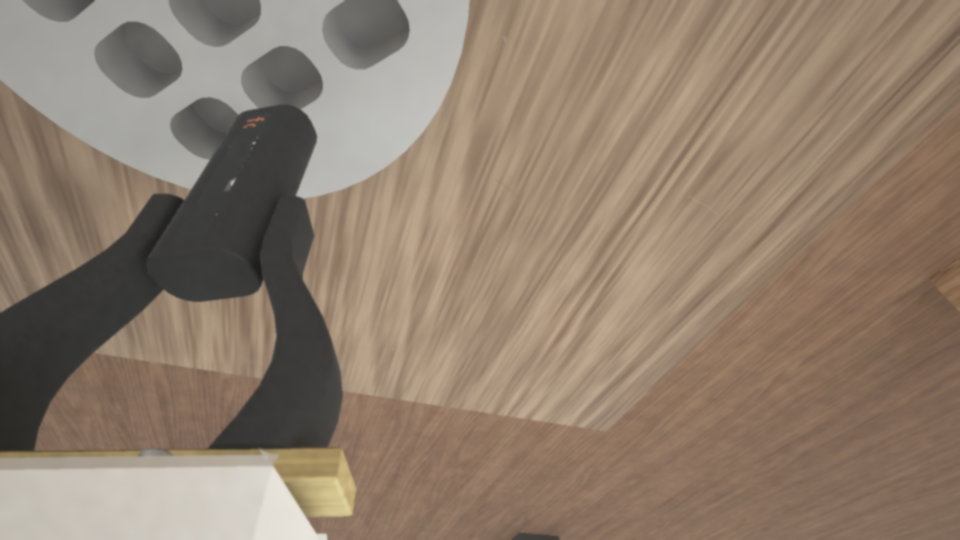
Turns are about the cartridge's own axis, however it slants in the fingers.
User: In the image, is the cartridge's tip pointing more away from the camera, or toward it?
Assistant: away

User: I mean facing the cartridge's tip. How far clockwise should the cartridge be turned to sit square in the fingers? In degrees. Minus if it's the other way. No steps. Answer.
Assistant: -13

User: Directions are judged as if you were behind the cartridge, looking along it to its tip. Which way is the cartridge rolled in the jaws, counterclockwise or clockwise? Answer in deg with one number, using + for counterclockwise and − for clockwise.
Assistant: +13

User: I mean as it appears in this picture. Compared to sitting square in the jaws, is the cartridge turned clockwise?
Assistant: no

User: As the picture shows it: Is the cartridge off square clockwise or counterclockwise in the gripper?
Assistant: counterclockwise
